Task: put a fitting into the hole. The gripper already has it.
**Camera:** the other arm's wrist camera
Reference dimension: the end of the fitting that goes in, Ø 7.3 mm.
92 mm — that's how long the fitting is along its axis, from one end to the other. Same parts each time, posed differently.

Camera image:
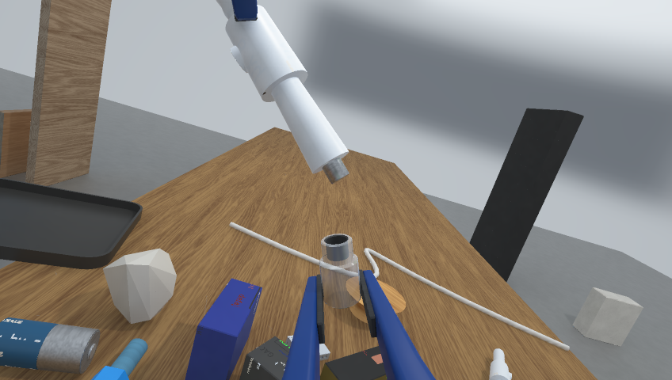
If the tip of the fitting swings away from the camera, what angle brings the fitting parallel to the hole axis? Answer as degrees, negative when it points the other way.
18
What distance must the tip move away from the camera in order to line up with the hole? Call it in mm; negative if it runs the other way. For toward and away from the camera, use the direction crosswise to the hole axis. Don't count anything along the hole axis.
-1.1
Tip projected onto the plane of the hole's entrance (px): [346, 237]

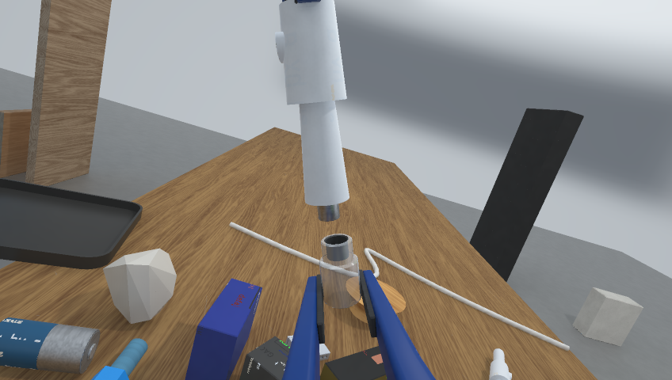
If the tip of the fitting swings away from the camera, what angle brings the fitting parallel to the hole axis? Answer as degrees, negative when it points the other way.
0
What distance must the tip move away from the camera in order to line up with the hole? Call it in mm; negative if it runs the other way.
6.2
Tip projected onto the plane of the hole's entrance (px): [332, 246]

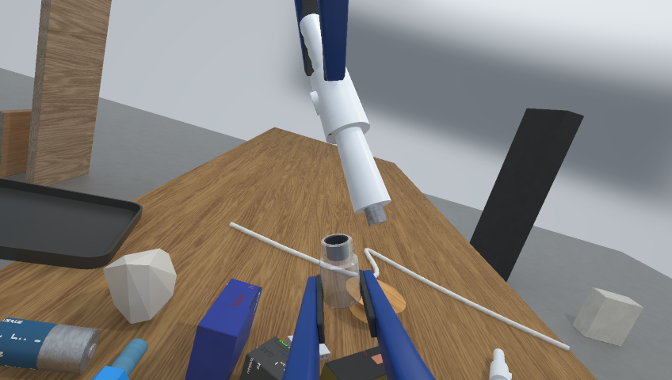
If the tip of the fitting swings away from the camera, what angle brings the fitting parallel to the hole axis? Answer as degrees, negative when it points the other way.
28
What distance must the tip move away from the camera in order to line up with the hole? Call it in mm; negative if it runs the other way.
-7.0
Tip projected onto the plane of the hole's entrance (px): [378, 228]

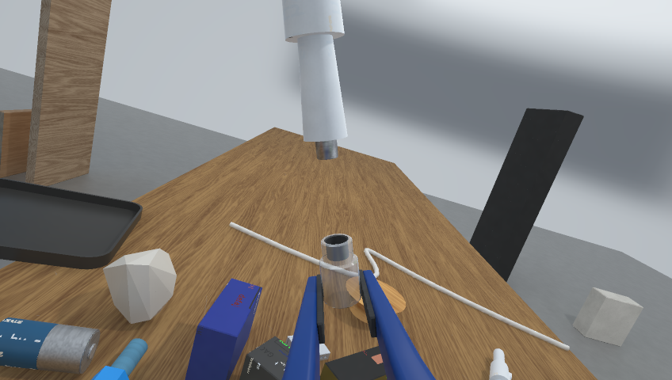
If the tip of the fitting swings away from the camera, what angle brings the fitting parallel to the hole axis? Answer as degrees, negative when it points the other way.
0
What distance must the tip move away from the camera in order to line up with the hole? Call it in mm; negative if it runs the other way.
0.0
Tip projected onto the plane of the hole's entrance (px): [336, 239]

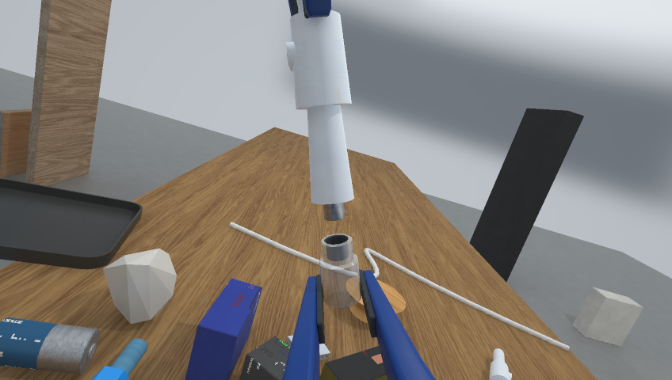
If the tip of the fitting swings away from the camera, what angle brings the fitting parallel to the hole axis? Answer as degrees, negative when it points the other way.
5
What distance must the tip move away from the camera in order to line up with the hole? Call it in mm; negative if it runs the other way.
2.3
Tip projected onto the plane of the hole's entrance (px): [337, 241]
